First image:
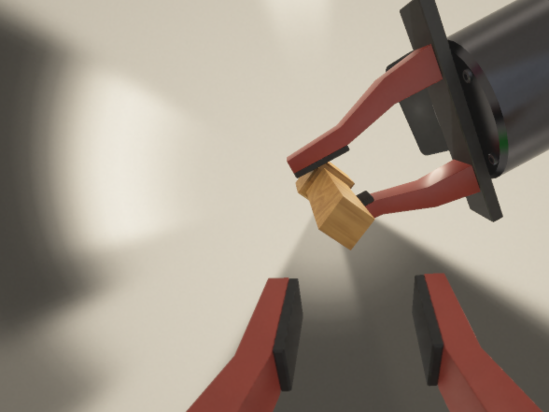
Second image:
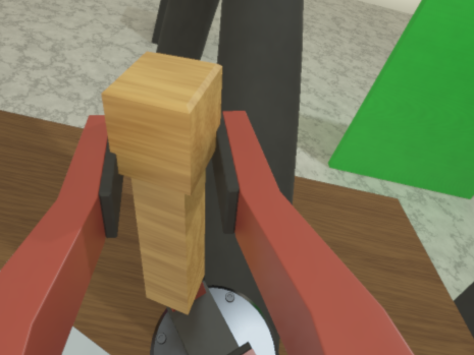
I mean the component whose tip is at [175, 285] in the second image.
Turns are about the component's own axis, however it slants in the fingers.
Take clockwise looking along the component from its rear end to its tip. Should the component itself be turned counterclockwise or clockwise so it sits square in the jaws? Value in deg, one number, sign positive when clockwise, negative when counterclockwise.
-26
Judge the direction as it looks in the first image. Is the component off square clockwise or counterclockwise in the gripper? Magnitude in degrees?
counterclockwise, 26°
